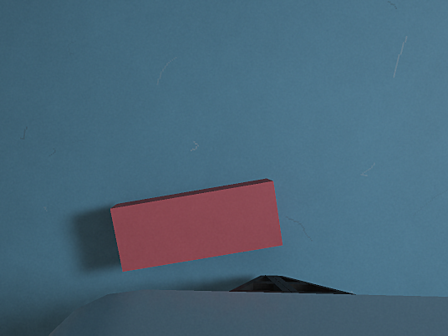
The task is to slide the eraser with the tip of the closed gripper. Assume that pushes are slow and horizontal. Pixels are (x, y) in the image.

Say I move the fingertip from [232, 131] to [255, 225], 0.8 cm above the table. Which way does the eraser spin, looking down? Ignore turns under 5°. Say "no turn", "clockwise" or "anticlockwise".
clockwise
